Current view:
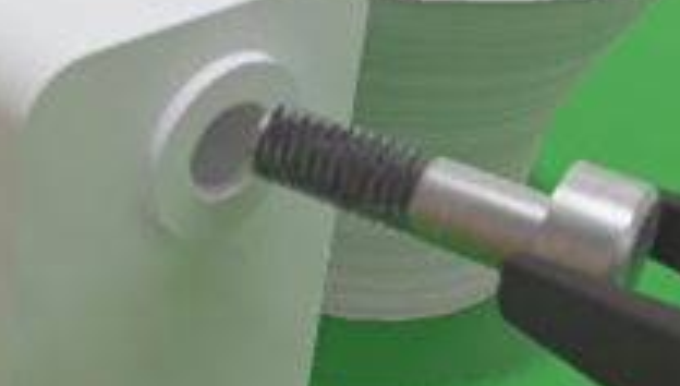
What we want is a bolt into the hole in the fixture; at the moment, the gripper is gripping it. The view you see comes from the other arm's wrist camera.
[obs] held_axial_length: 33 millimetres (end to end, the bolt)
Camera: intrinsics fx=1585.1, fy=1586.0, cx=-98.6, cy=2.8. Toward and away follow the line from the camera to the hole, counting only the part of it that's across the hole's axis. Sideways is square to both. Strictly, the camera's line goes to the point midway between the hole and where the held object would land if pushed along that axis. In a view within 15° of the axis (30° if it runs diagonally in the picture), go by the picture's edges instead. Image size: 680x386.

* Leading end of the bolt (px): [267, 137]
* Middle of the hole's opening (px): [230, 151]
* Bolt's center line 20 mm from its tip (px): [475, 215]
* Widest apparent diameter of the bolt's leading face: 81 px
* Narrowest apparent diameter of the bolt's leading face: 27 px
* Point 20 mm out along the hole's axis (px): [391, 255]
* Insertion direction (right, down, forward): [-0.55, -0.38, 0.74]
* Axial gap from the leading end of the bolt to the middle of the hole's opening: 3 mm
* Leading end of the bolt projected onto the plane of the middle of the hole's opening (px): [245, 123]
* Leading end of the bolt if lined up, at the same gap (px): [252, 165]
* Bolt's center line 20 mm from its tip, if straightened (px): [436, 242]
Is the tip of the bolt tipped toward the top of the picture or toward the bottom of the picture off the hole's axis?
Down
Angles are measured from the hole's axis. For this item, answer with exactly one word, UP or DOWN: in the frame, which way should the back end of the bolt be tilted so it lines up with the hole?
DOWN
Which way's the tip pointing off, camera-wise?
Toward the camera.
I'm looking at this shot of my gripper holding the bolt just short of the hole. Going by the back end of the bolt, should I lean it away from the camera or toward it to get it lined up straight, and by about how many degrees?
Toward the camera, 15°
